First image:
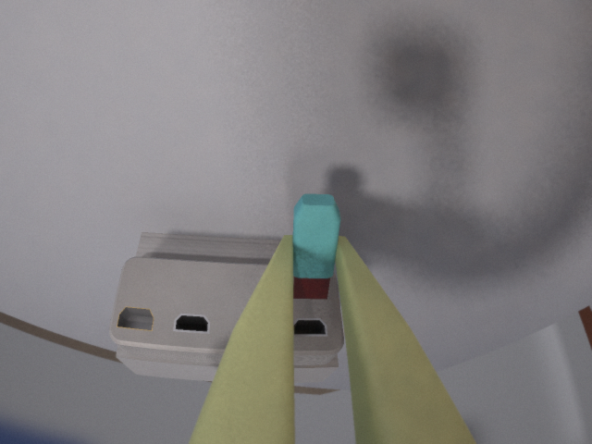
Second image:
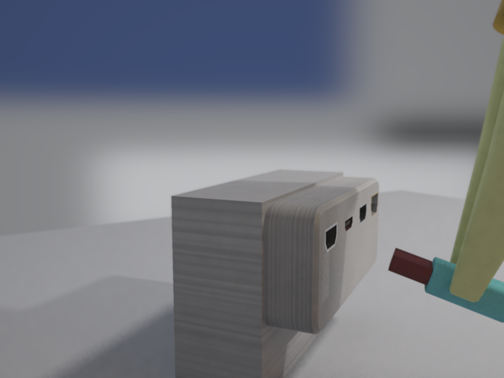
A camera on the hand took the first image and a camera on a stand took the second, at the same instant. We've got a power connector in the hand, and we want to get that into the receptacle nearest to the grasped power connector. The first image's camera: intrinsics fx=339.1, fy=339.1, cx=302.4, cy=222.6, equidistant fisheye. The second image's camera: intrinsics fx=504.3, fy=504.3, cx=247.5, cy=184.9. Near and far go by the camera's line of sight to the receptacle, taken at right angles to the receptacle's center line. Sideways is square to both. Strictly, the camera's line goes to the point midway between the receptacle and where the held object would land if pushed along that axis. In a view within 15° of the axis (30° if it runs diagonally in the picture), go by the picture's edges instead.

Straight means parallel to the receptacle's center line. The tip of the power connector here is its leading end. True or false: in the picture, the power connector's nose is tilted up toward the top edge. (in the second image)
True
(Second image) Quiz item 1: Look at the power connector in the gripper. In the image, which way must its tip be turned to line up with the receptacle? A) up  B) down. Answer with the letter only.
B
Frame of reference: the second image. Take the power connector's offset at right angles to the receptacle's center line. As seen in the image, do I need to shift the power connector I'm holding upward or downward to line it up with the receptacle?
upward
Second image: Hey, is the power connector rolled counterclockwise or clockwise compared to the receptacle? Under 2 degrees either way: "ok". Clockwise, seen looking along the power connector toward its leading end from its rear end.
Clockwise
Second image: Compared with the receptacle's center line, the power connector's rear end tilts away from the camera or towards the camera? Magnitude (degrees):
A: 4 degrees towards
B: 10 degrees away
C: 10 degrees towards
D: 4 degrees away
B
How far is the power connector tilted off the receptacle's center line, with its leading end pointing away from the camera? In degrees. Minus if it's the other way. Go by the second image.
-10
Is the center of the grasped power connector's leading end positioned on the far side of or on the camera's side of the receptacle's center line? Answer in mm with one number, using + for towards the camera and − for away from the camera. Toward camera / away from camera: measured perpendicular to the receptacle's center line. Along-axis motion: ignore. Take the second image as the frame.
-6
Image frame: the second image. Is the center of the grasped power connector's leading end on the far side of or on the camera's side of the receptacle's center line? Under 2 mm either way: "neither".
Far side
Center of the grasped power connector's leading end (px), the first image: x=309, y=293
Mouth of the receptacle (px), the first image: x=309, y=327
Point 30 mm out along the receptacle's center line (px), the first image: x=321, y=303
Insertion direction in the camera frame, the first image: [-0.17, 0.61, 0.77]
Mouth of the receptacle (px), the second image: x=331, y=237
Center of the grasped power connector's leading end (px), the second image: x=391, y=259
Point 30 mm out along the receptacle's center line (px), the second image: x=404, y=244
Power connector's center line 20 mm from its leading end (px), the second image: x=440, y=277
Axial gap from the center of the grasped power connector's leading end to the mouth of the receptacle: 25 mm
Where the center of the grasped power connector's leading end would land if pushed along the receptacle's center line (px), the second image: x=333, y=252
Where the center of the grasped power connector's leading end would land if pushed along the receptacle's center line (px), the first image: x=301, y=314
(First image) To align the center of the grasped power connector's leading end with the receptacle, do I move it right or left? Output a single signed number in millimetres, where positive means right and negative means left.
7
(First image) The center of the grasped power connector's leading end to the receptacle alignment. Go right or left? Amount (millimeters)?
7 mm right
